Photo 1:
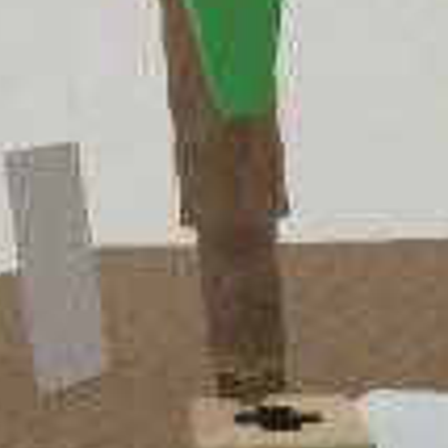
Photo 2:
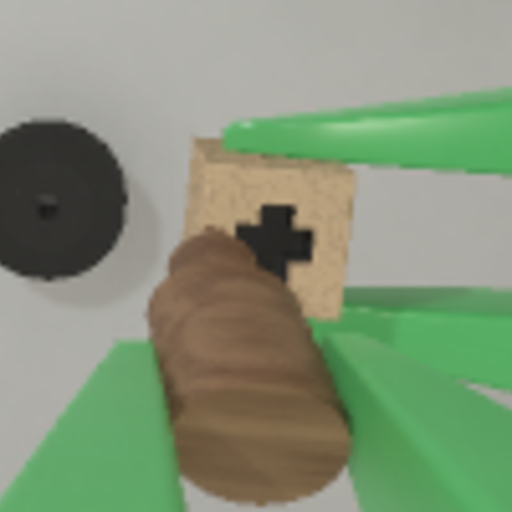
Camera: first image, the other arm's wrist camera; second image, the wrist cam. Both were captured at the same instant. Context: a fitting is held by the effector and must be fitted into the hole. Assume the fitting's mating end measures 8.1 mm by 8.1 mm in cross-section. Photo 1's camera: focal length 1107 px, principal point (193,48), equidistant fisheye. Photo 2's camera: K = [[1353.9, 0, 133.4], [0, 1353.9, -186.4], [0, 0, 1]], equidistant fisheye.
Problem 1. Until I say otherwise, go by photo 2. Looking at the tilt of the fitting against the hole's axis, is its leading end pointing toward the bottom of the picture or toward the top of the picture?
Up
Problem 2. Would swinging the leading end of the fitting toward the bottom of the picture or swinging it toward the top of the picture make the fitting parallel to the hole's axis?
Down
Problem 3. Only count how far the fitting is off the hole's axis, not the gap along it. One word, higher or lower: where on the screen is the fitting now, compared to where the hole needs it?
lower
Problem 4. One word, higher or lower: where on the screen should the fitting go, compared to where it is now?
higher
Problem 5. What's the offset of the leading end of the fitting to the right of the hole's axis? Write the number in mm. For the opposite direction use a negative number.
-8.2
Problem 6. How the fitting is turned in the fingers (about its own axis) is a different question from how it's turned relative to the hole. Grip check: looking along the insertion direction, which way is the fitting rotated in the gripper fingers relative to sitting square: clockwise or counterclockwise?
Clockwise
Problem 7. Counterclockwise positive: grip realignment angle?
+10.4°
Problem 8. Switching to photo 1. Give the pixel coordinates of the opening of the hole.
(277,418)
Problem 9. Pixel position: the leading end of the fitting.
(252,394)
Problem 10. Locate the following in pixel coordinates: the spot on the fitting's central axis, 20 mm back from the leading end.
(236,231)
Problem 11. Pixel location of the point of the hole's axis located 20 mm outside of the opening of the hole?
(281,244)
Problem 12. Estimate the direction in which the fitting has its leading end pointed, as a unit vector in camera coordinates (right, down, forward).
[0.10, 0.99, -0.01]
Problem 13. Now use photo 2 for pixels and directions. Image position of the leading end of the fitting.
(208,256)
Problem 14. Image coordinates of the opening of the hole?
(274,243)
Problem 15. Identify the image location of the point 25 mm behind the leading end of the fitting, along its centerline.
(228,328)
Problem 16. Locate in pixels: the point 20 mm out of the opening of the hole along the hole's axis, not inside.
(296,278)
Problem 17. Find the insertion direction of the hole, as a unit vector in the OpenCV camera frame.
[-0.02, 0.12, 0.99]
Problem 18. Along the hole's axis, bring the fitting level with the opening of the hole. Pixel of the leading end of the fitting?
(208,255)
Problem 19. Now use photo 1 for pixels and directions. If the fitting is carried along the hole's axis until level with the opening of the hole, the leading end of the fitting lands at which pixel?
(252,399)
